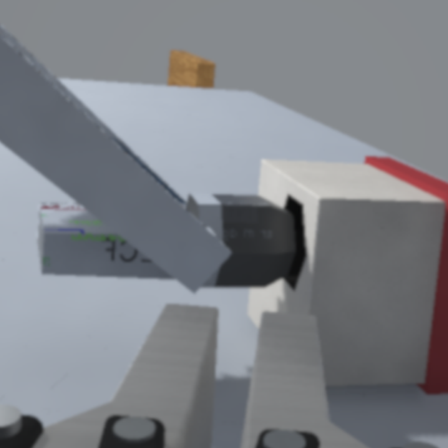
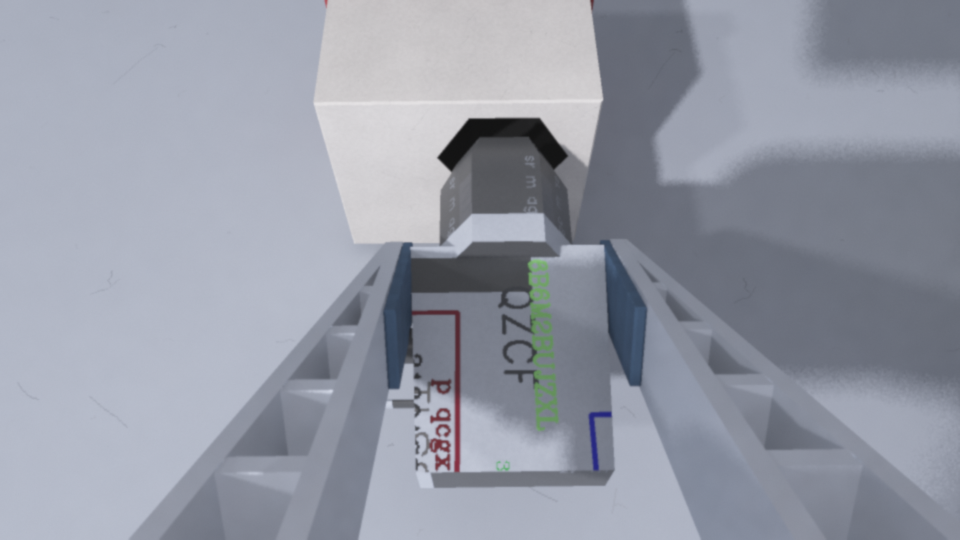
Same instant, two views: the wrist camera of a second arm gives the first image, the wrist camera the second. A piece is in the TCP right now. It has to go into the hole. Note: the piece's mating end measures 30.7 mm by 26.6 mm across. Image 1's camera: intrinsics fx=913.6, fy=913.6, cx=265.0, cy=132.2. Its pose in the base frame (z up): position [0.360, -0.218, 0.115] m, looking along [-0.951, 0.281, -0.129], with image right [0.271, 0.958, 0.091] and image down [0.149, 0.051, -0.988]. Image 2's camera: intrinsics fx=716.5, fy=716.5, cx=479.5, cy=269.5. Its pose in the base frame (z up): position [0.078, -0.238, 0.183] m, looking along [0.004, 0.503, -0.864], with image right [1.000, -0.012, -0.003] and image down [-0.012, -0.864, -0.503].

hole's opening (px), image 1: [291, 241]
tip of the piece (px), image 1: [284, 241]
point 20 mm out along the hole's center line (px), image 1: [231, 240]
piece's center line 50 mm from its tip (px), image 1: [130, 238]
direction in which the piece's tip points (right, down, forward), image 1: [0.96, 0.05, 0.28]
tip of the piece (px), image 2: [502, 163]
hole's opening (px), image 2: [502, 156]
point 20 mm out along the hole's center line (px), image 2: [505, 223]
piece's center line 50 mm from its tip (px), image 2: [509, 350]
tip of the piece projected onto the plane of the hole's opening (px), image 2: [502, 156]
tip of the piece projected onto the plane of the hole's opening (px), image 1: [291, 241]
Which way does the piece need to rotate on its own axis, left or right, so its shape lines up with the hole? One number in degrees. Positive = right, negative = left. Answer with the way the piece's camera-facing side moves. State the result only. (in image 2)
0
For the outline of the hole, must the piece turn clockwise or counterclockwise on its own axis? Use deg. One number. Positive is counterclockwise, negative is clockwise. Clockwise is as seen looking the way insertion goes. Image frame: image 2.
0
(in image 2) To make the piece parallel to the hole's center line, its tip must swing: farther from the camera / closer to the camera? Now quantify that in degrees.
0 deg
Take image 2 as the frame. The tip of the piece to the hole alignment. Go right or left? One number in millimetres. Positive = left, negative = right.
0
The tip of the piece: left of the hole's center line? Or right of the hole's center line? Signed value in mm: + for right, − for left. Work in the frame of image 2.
0
